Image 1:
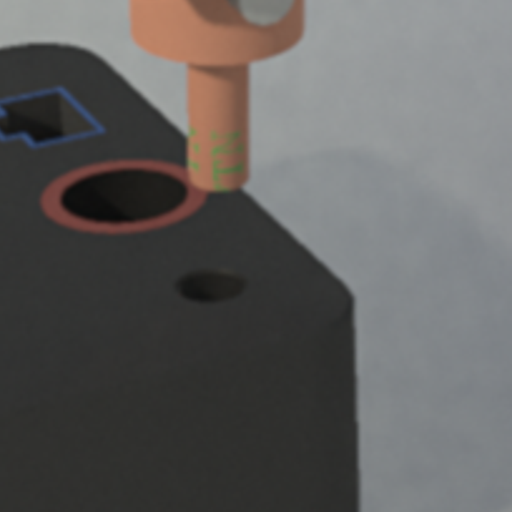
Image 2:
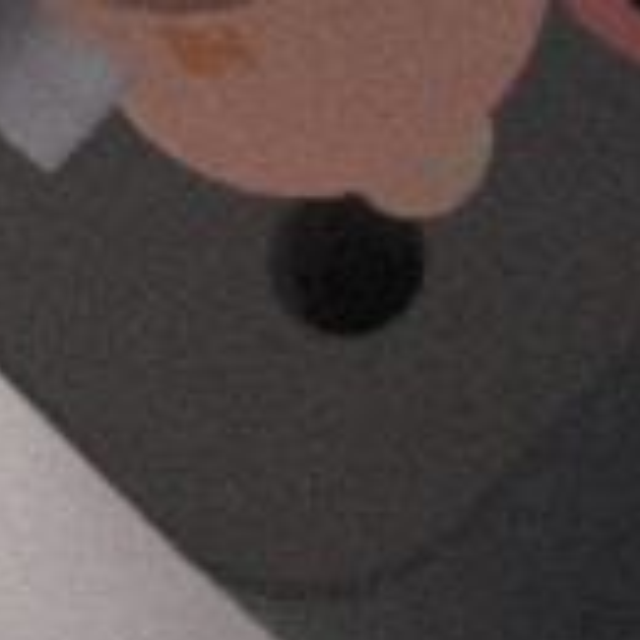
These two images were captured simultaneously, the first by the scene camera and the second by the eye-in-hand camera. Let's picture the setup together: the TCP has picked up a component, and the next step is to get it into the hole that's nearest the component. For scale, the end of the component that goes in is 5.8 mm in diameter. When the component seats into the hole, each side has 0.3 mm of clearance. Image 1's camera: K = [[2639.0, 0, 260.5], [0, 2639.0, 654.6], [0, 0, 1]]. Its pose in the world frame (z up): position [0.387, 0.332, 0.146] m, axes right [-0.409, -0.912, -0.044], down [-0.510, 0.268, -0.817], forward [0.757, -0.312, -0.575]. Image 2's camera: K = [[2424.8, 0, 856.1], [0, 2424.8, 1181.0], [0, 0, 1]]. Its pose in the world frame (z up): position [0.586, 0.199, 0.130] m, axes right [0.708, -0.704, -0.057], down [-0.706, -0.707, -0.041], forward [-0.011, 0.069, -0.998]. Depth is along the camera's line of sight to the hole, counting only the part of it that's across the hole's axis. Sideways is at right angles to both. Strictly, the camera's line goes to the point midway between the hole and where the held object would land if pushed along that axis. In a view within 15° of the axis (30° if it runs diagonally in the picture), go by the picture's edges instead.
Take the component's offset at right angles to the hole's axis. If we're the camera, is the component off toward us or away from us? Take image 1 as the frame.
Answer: away from us

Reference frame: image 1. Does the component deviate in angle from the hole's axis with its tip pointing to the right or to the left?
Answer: left

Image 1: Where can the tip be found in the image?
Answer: (219, 178)

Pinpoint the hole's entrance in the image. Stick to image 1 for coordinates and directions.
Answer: (211, 285)

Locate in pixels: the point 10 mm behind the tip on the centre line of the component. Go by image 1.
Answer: (218, 79)

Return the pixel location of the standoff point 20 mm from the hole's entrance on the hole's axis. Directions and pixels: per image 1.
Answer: (199, 87)

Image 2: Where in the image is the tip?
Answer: (419, 145)

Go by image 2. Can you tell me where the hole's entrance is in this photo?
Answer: (349, 259)

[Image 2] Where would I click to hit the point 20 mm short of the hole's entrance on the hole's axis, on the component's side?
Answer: (194, 12)

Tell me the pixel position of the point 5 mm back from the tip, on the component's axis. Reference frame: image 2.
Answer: (386, 87)

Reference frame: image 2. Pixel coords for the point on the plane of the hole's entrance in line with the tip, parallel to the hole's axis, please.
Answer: (467, 241)

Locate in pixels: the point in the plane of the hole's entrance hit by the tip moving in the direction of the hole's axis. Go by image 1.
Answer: (224, 261)

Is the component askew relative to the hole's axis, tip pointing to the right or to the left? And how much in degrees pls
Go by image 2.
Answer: right, 1.3 degrees
